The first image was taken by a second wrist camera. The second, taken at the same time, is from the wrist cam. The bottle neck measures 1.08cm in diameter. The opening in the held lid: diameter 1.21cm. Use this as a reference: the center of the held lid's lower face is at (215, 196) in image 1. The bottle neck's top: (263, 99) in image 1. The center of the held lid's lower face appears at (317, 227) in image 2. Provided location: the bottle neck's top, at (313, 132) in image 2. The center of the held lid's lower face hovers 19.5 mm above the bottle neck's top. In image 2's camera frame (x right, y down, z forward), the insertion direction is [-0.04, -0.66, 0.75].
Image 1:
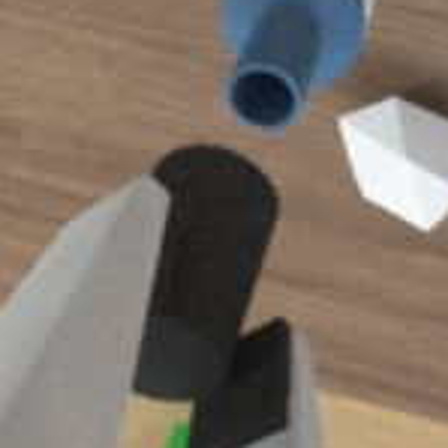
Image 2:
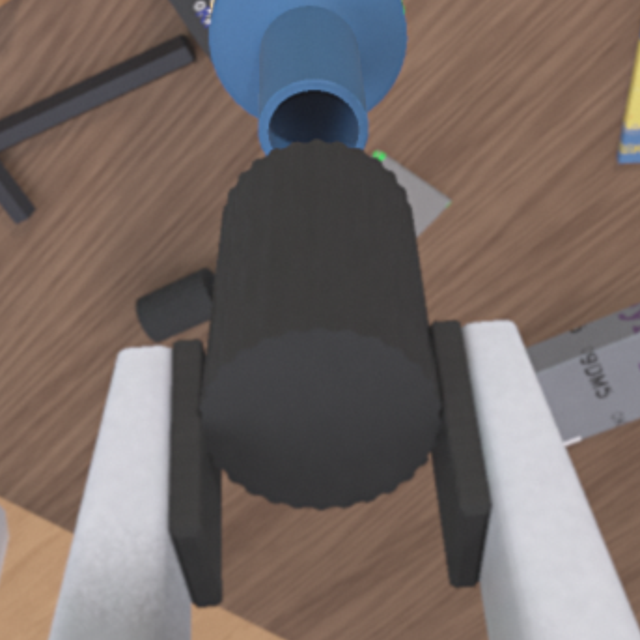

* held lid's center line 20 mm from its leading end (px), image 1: (162, 324)
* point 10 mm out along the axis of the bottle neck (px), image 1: (245, 142)
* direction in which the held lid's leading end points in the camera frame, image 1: [0.21, -0.72, 0.66]
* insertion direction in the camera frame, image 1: [0.20, -0.70, 0.69]
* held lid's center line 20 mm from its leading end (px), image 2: (320, 383)
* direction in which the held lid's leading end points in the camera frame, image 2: [-0.02, -0.63, 0.77]
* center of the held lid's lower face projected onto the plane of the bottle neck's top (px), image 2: (311, 113)
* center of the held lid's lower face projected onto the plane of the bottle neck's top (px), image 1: (252, 105)
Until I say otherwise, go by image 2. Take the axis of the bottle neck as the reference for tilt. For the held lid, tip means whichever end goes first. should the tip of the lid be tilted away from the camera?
no
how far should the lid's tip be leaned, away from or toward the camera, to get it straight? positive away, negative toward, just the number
-2°
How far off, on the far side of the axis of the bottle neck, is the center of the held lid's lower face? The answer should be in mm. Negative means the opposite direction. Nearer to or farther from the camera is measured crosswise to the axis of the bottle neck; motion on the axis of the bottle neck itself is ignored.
-2.0
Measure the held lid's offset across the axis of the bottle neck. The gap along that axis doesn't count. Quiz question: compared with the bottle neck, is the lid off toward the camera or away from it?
Toward it
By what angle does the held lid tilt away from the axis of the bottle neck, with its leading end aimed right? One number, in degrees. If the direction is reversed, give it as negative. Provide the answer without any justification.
1
